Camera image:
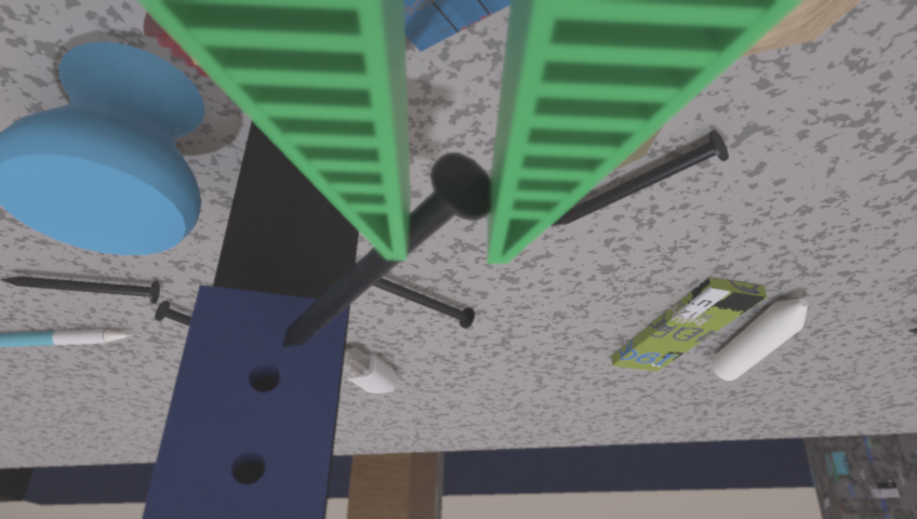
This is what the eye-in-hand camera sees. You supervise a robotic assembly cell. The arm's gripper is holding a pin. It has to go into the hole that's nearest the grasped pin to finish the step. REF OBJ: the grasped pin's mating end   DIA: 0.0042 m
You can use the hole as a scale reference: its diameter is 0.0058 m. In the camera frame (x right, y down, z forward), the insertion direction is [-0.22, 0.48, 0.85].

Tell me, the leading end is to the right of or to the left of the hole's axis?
Right
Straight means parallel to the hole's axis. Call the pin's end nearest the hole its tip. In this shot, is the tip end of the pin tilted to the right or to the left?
It's tilted to the left.
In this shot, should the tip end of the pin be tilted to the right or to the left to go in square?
It should be tilted to the right.
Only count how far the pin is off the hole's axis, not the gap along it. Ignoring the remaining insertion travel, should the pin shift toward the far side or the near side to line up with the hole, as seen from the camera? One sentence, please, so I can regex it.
It should shift toward the near side.
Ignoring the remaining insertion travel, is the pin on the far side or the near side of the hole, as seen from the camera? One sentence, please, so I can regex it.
It is on the far side.
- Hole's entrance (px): [264, 377]
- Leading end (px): [283, 346]
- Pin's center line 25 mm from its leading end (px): [342, 293]
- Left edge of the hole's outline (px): [248, 378]
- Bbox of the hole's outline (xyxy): [248, 362, 280, 392]
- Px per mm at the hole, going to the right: 5.5
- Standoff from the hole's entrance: 4.1 mm
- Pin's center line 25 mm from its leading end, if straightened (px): [284, 286]
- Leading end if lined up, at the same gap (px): [264, 369]
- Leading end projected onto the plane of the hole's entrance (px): [283, 353]
